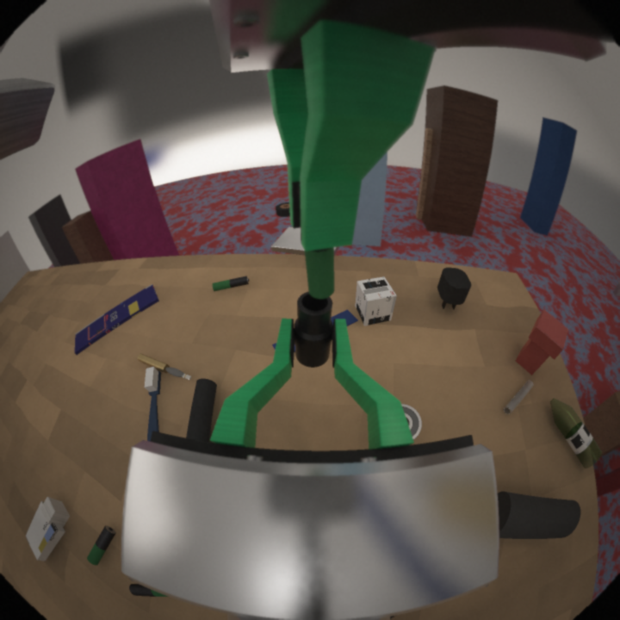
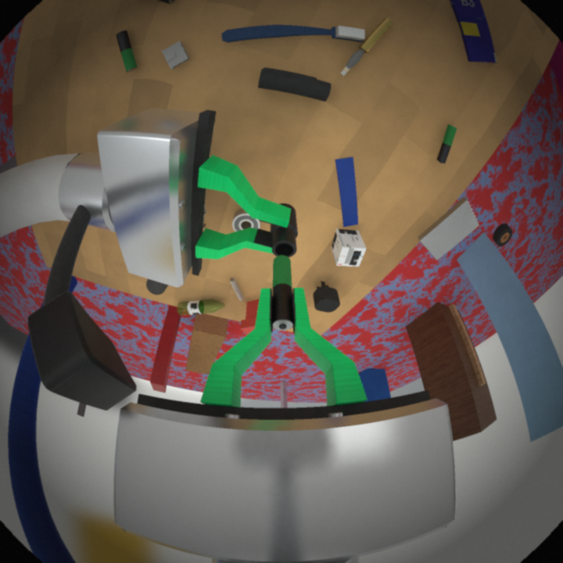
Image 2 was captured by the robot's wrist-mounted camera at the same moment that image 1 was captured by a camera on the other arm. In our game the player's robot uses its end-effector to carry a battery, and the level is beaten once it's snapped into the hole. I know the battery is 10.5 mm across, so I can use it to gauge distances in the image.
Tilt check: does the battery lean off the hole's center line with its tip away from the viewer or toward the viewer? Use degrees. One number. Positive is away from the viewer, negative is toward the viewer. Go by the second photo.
5
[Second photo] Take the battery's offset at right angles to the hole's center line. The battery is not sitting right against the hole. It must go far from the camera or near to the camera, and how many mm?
Near to the camera, by 2.1 mm.
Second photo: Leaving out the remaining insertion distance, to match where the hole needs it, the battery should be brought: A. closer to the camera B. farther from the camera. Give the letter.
A
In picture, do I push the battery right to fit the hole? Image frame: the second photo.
Yes
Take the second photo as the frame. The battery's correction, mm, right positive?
1.6 mm
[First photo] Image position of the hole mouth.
[314, 301]
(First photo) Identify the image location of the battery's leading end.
[321, 290]
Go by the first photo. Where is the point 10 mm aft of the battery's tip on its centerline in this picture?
[320, 270]
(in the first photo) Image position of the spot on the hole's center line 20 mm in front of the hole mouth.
[316, 262]
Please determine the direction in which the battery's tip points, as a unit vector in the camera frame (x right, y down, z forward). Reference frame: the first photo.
[0.07, 0.69, 0.72]
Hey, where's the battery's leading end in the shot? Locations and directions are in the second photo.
[281, 261]
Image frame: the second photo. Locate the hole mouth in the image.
[284, 250]
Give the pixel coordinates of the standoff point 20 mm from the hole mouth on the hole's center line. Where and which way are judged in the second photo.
[284, 276]
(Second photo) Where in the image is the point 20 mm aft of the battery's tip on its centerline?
[282, 286]
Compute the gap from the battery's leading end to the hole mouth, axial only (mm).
7.2
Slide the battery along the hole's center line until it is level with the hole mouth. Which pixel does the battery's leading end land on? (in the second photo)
[281, 252]
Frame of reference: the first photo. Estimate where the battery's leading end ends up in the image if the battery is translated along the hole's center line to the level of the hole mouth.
[320, 303]
